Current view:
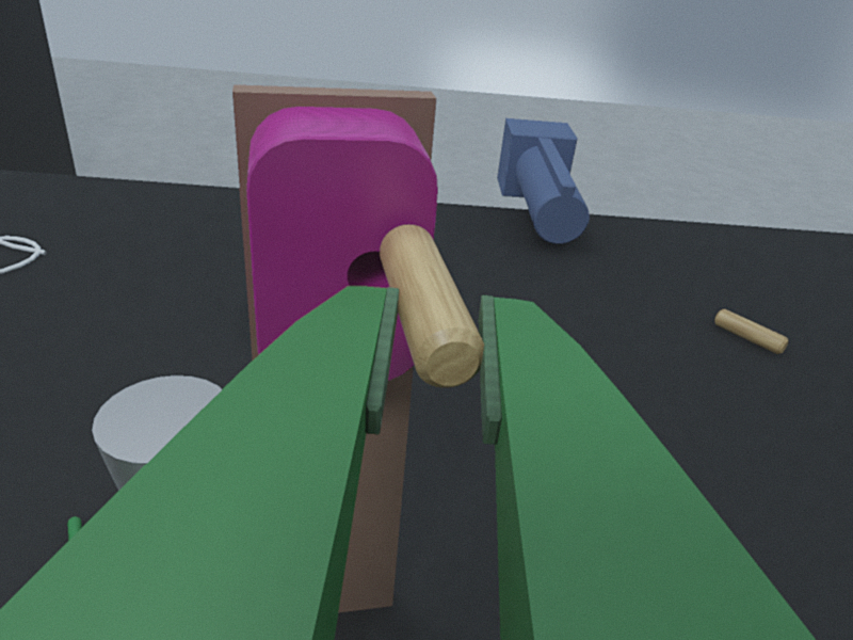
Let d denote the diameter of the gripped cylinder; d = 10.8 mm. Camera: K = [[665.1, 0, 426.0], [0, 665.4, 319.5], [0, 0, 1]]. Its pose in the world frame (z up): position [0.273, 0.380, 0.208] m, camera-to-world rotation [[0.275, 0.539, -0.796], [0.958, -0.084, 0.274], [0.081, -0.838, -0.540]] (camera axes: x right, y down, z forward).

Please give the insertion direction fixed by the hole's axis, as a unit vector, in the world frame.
[-1.00, 0.09, 0.00]

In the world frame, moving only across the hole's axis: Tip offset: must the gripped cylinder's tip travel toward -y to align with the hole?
Yes

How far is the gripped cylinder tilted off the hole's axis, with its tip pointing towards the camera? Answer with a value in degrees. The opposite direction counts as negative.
-2

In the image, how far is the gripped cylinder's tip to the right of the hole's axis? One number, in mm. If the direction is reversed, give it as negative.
7.7

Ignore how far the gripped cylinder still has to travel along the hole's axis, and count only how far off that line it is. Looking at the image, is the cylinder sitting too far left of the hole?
No

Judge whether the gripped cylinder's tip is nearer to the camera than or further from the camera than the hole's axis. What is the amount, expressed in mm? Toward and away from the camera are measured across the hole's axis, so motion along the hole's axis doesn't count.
4.9 mm nearer

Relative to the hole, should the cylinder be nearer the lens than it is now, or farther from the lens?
Farther

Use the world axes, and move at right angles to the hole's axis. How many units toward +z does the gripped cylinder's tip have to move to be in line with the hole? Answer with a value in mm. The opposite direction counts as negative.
-7.1

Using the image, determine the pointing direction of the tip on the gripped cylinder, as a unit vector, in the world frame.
[-1.00, 0.08, -0.04]

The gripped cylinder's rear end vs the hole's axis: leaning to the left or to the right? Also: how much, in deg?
1° right
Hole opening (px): (374, 275)
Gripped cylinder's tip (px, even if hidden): (405, 247)
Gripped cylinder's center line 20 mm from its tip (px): (425, 296)
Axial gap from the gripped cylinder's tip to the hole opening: 1.7 mm
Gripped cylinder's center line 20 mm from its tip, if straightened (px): (425, 300)
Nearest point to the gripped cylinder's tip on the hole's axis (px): (375, 279)
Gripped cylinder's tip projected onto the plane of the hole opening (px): (404, 243)
